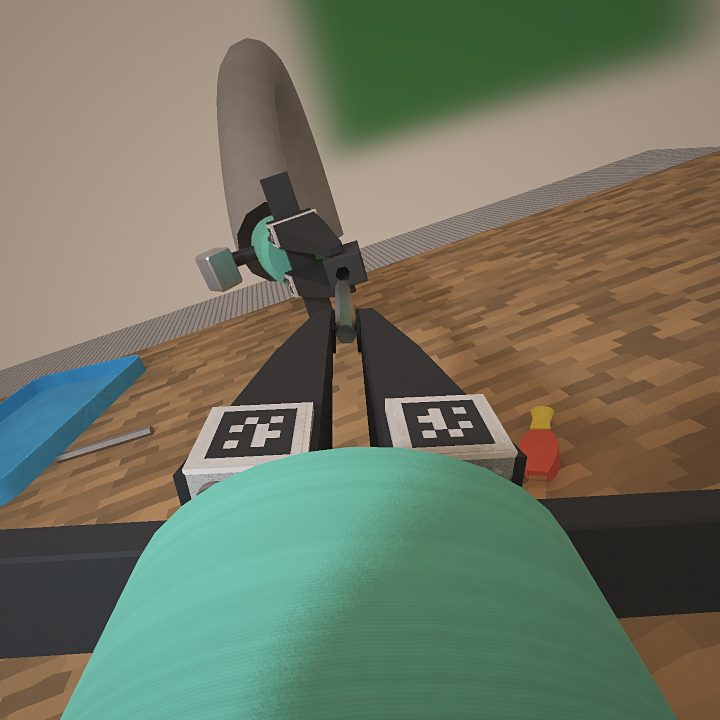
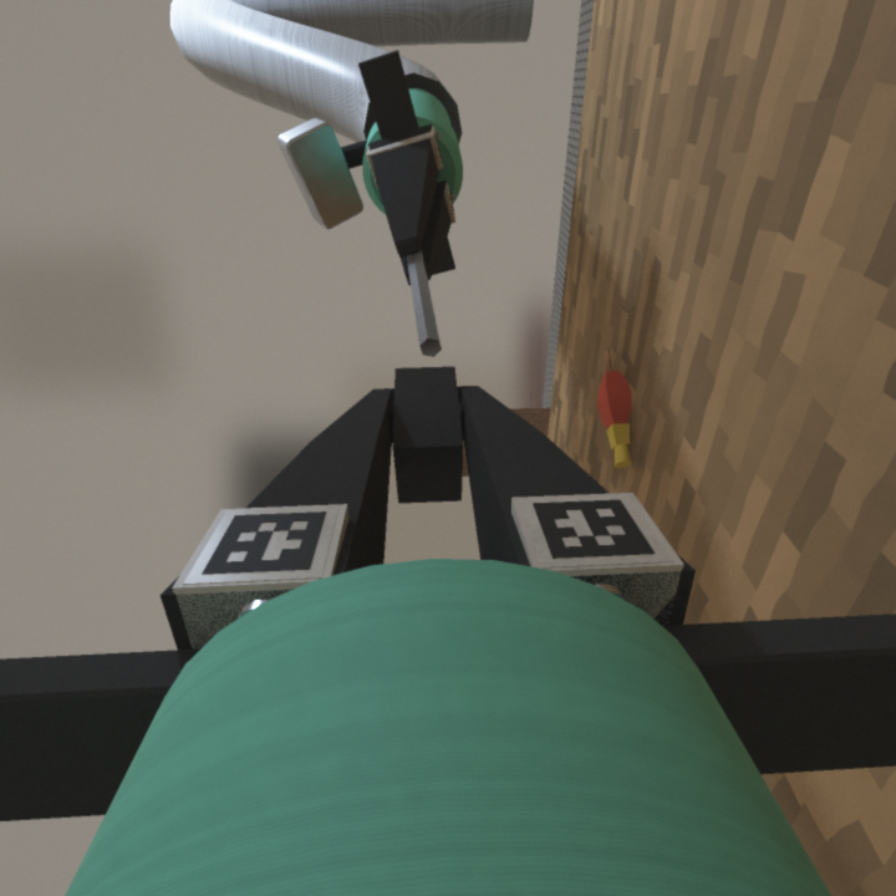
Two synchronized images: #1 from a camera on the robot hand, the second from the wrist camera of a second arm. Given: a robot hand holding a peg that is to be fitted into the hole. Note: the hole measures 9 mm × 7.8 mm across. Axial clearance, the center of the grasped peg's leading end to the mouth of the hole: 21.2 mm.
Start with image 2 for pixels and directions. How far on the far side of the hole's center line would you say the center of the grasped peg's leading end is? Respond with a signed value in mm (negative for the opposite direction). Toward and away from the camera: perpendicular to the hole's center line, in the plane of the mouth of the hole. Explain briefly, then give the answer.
Image 2: leading end at [430, 347], hole at [428, 389]
Image 1: leading end at [342, 287], hole at [343, 274]
Let g be the gap along the axis, d the offset away from image 2's camera, and s the offset to the right in image 2
s ≈ 1.2 mm
In image 2 it looks 14.0 mm out along the axis: 0.62 g - 0.79 d = 14.0
In image 1 it looks -0.8 mm across the axis (right is positive): 0.97 d + 0.25 s = -0.8
Solving: g = 21.1 mm, d = -1.1 mm
Answer: -1.1
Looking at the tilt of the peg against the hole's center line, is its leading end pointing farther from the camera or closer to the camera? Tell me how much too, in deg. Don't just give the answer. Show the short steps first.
Leading end at [430, 347]
50 mm back along its center line: [419, 281]
If it were straight, that would be at [427, 277]
The difference has a component of 3.6 px farther from the camera
At about 2.32 px/mm, that's 3.6 / 2.32 = 1.6 mm
Its rear end leans asin(1.6 / 50) = 2° that way, so its leading end points closer to the camera
Answer: 2 degrees closer
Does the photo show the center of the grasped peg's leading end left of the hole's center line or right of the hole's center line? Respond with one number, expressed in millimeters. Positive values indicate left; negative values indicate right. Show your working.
Leading end at [430, 347], hole at [428, 389]
Gap along the axis ≈ 21.2 mm
Pushed straight in, it lands at [432, 386]
Its miss has a component of 4.0 px right
Scale that way ≈ 3.24 px/mm
Offset = 4.0 / 3.24 = 1.2 mm
Answer: -1.2
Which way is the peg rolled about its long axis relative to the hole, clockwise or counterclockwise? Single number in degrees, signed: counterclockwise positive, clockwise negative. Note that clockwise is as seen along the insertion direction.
-15
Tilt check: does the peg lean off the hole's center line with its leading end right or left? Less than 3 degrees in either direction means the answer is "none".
Right
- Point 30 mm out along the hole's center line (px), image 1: [343, 288]
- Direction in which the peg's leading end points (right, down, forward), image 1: [-0.06, -0.37, 0.93]
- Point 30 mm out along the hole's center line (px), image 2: [426, 336]
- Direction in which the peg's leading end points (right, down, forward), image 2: [0.12, 0.67, -0.73]
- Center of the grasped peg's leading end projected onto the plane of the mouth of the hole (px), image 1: [342, 276]
